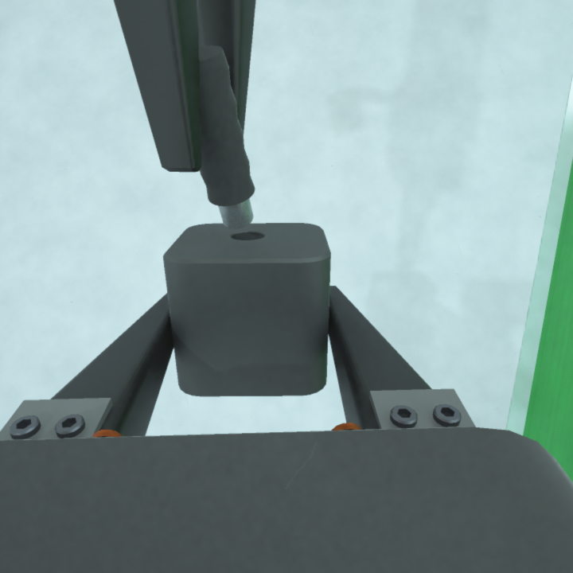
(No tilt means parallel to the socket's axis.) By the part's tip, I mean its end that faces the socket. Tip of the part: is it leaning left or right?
Right.
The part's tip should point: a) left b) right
a
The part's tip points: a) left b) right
b
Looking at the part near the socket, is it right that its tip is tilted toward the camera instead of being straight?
No
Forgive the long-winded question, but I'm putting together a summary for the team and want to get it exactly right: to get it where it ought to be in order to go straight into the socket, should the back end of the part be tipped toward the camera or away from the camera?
Away
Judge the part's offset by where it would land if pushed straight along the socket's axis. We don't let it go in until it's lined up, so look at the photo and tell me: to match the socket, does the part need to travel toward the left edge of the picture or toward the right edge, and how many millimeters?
Toward the right edge, 3 mm
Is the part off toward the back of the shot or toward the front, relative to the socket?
Toward the front
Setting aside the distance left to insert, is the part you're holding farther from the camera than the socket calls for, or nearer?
Nearer
